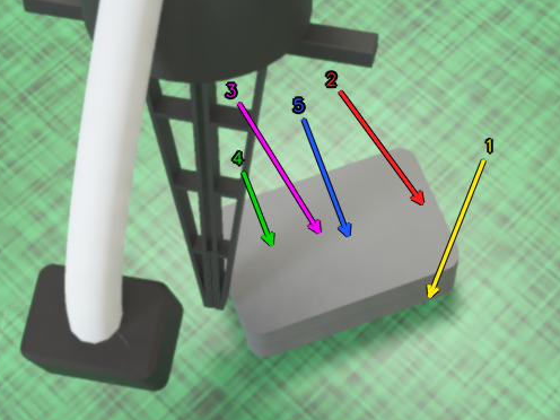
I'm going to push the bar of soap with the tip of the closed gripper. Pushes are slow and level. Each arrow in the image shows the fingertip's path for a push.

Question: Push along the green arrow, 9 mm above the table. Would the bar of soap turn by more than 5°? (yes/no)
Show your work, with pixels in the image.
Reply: The push goes from [243, 173] to [271, 243].
In the image, it goes mostly down.
The center of mass is at [333, 251].
The push's line passes left of the center of mass.
Pushing down, left of the center of mass, turns it counterclockwise.
Answer: yes
